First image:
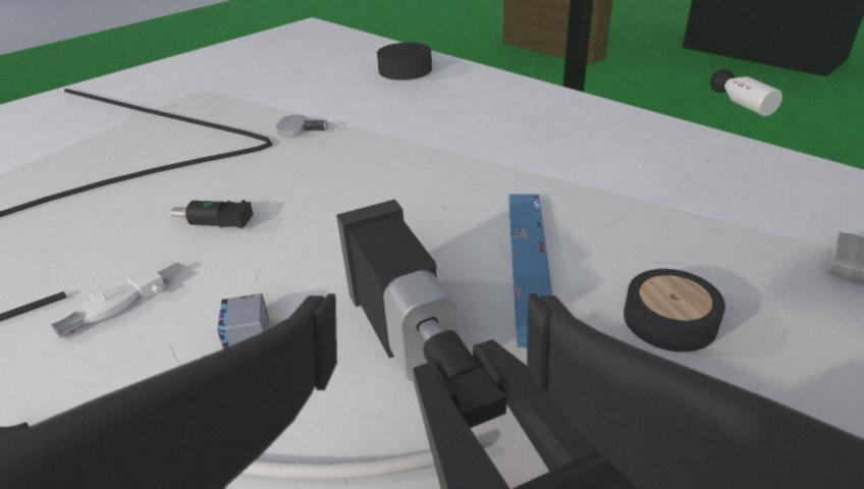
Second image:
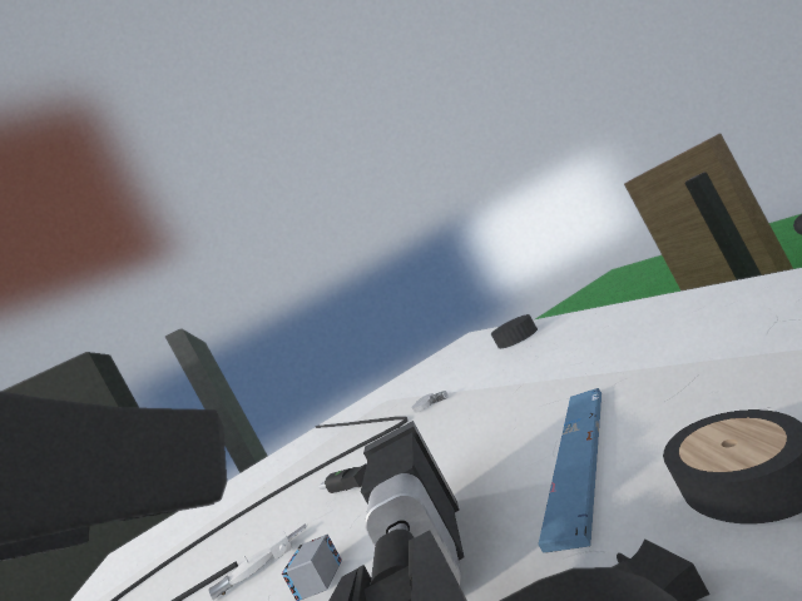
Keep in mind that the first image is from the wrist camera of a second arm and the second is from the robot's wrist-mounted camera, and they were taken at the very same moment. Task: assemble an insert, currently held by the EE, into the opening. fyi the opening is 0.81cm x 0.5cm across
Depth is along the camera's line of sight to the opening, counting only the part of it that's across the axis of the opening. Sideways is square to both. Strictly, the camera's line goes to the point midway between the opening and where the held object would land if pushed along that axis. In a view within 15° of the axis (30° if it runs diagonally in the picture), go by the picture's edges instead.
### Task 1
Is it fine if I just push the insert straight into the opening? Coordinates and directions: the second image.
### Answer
Yes. It's lined up and straight, so guide it straight in.
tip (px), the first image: (427, 325)
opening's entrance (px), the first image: (427, 324)
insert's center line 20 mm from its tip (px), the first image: (451, 361)
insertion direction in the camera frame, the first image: [-0.41, -0.52, 0.75]
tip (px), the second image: (397, 530)
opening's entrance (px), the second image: (397, 530)
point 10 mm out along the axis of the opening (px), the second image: (397, 546)
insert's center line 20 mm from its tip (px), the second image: (396, 566)
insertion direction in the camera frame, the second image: [0.01, -0.02, 1.00]
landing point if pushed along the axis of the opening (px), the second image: (397, 530)
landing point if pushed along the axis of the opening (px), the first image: (427, 324)
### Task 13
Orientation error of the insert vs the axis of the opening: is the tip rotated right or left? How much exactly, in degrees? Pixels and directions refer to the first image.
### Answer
0°
